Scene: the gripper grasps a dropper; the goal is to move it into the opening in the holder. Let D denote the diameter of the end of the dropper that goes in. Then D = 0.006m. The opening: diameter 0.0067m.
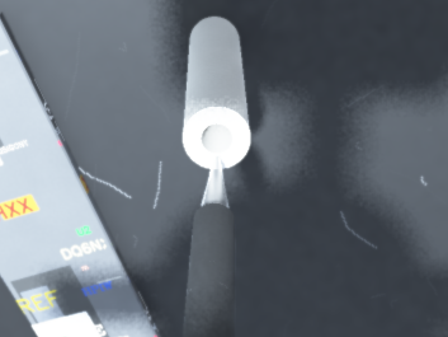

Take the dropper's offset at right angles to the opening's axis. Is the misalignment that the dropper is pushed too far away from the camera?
Yes
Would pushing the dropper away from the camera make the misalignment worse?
Yes
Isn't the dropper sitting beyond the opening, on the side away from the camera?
Yes
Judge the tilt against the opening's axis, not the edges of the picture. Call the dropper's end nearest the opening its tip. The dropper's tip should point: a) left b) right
a
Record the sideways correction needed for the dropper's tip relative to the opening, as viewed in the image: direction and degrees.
Left, 2°
